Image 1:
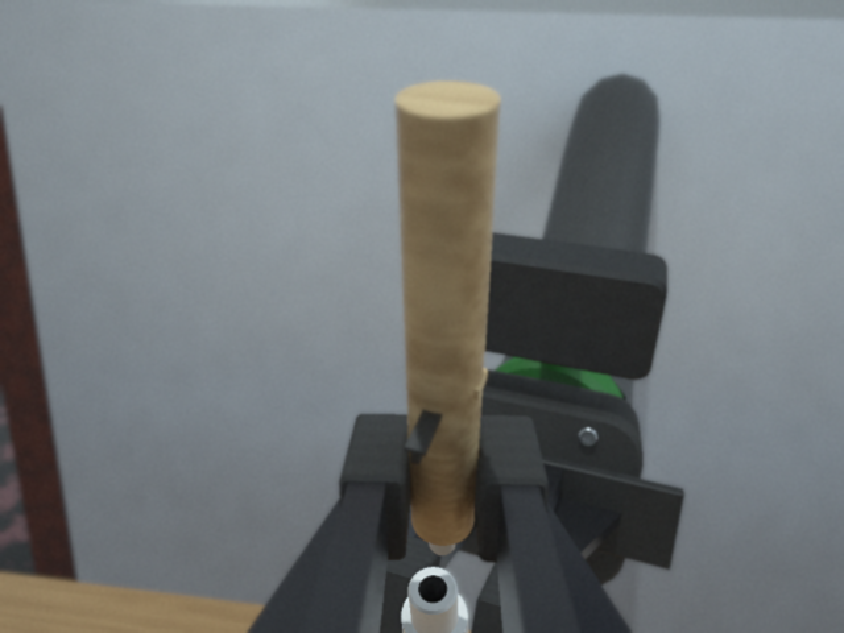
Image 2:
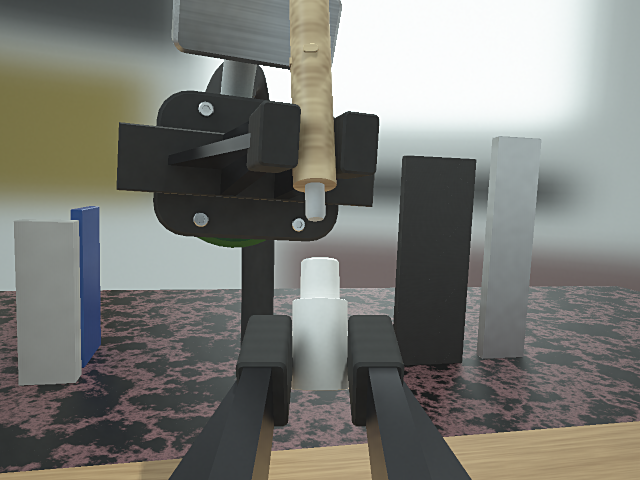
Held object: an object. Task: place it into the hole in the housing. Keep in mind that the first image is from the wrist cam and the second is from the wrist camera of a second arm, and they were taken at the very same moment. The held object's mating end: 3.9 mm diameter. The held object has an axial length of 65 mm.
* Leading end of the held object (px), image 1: (442, 546)
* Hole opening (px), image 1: (432, 588)
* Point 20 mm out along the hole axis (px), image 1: (427, 508)
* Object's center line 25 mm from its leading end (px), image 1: (443, 428)
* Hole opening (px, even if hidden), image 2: (320, 260)
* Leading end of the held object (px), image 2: (315, 219)
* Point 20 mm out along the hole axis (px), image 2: (320, 165)
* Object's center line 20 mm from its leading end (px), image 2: (312, 125)
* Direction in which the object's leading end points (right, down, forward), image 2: [0.03, 0.97, -0.23]
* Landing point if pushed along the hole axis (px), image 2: (315, 258)
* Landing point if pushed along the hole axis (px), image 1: (443, 574)

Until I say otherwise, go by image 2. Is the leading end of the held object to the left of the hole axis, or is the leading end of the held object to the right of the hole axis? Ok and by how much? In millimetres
0.8 mm left

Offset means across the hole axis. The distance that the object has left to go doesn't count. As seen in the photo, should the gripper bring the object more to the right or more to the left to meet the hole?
It should bring it more to the right.

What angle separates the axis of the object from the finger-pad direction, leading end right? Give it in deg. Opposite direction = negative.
0

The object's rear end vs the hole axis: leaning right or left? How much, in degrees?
2 degrees left

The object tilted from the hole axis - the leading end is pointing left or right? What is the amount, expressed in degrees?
2 degrees right

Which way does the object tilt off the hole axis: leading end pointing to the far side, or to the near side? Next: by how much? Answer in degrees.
0 degrees

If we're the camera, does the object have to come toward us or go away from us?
away from us

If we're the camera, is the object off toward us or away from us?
toward us

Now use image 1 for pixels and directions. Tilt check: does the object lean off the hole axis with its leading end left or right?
Left
